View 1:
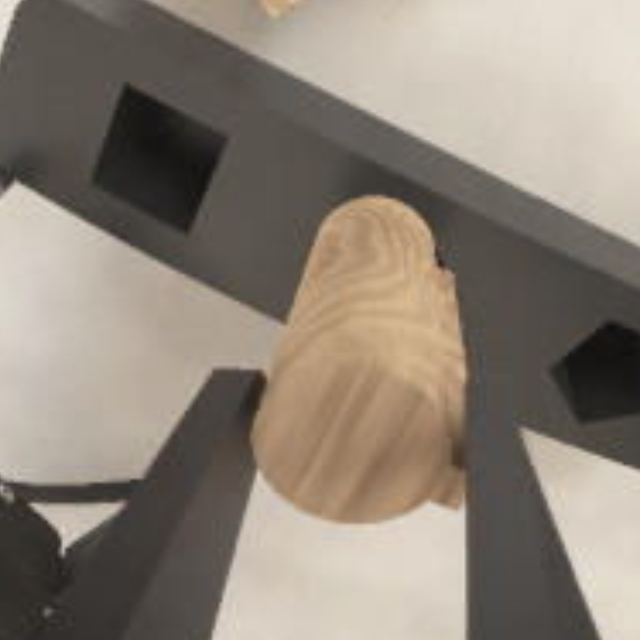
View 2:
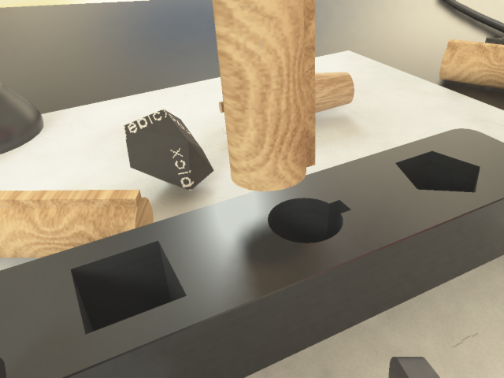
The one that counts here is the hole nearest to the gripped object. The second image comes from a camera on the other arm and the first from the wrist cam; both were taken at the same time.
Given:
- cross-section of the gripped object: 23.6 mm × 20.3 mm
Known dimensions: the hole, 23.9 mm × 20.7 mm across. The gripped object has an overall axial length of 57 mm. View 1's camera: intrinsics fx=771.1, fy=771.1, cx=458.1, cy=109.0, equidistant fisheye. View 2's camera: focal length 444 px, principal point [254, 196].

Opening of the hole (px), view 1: [391, 279]
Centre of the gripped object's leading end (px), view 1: [374, 253]
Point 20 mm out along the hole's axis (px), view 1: [382, 333]
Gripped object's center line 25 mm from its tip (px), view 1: [367, 316]
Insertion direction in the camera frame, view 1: [0.00, -0.25, 0.97]
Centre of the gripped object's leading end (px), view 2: [268, 173]
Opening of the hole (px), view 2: [305, 218]
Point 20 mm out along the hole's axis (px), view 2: [306, 155]
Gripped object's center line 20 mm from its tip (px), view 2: [264, 101]
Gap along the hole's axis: 12.0 mm
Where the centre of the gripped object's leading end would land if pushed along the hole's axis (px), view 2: [269, 209]
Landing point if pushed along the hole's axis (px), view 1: [381, 226]
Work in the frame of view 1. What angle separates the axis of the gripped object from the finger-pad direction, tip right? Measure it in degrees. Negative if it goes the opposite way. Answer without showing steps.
-3
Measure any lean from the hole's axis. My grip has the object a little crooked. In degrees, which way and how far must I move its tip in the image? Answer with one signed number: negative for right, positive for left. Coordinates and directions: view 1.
-2°
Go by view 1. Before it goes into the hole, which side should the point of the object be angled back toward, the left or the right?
It should be angled back toward the right.
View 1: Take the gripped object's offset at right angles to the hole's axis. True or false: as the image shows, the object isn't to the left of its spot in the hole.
False
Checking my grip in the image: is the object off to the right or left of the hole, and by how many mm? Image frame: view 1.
Left, 3.9 mm
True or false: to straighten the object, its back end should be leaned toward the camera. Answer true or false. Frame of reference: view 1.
false
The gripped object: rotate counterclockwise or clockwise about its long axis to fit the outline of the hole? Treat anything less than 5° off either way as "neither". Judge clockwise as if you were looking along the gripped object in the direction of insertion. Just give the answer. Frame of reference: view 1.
neither
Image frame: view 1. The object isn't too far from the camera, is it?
No, it isn't.
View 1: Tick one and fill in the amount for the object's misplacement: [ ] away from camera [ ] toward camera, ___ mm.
Toward camera, 10.2 mm
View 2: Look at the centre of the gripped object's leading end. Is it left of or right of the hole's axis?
Left
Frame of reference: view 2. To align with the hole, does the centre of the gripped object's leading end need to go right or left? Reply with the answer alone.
Right
